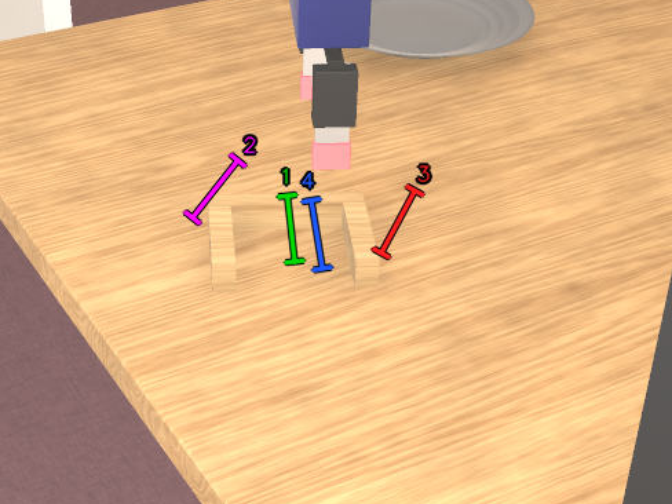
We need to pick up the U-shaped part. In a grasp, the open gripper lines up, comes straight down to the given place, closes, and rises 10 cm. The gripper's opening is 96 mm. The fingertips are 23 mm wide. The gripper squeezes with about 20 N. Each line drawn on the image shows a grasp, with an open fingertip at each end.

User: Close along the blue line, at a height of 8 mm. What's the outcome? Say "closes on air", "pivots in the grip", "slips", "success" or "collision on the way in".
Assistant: success
